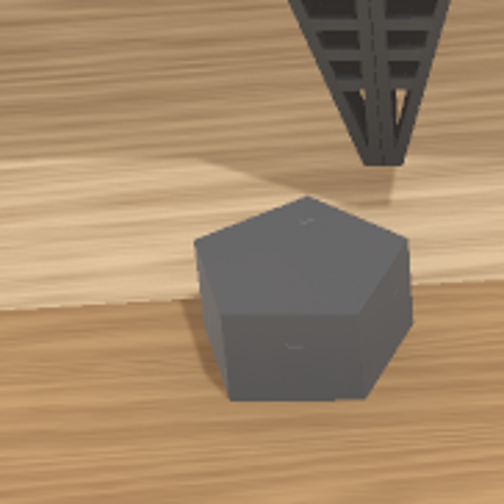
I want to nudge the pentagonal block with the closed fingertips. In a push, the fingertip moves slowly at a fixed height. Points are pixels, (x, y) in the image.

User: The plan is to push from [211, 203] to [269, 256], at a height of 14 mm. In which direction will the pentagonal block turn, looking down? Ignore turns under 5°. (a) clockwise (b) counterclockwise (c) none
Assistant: c
